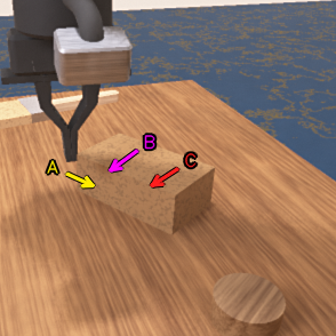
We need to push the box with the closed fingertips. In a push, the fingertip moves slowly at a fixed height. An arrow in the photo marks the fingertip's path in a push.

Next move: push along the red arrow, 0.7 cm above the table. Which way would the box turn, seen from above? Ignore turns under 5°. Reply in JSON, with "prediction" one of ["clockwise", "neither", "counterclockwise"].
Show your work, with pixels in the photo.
The push goes from (177, 169) to (152, 185).
In the photo, it goes mostly left.
The center of mass is at (143, 179). Projected to the push's height, it's at (142, 190).
The push's line passes through the center of mass.
Pushing left, through the center of mass, slides it with almost no turn.
Answer: {"prediction": "neither"}
